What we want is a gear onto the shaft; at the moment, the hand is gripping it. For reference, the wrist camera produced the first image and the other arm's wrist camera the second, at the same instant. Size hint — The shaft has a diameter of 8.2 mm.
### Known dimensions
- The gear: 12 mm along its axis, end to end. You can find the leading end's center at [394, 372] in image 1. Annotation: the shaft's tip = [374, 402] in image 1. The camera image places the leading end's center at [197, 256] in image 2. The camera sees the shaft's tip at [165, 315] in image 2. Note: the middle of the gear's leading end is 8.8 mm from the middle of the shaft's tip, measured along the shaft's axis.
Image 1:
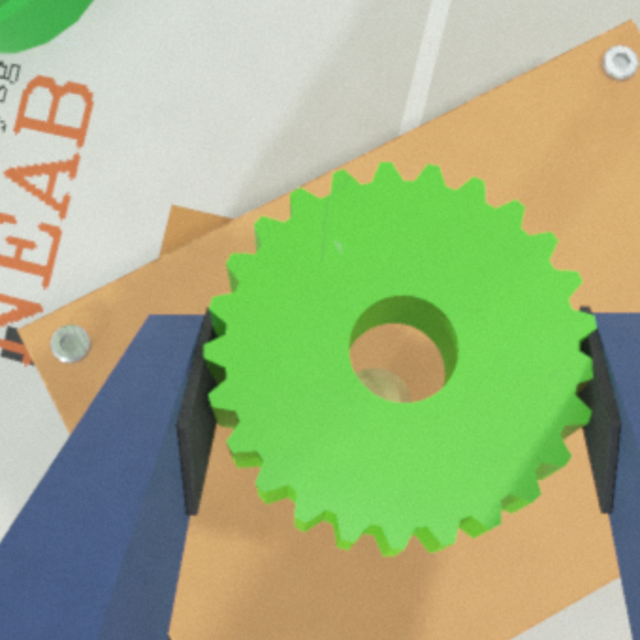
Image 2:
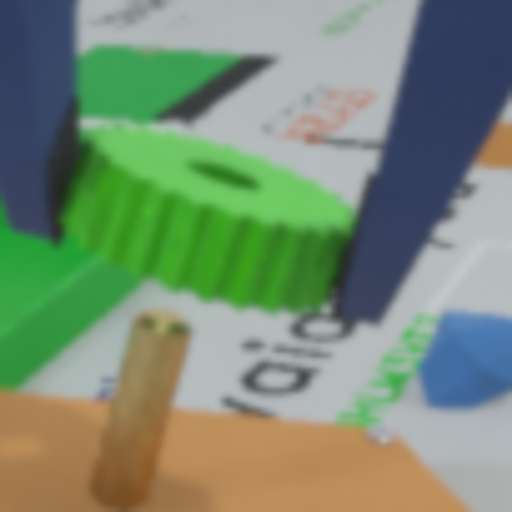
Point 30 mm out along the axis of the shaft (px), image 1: [379, 342]
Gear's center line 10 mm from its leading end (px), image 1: [402, 352]
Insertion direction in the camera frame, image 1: [-0.03, 0.23, 0.97]
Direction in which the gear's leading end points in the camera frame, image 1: [-0.08, 0.23, 0.97]
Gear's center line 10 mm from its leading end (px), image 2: [220, 187]
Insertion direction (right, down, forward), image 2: [-0.27, 0.92, 0.29]
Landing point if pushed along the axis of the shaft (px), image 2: [181, 316]
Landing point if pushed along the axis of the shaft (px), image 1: [392, 388]
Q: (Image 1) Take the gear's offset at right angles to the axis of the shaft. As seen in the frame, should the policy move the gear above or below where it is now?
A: Below
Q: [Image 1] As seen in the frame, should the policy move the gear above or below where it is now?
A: Below
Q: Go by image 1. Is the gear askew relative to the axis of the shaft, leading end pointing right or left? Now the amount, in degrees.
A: 2.8° left
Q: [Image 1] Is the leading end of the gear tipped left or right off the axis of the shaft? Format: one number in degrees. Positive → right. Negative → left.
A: -2.8
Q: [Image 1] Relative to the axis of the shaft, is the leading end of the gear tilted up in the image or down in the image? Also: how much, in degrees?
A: 0.1° down
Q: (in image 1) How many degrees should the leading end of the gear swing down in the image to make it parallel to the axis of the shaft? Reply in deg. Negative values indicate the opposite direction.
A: -0.1
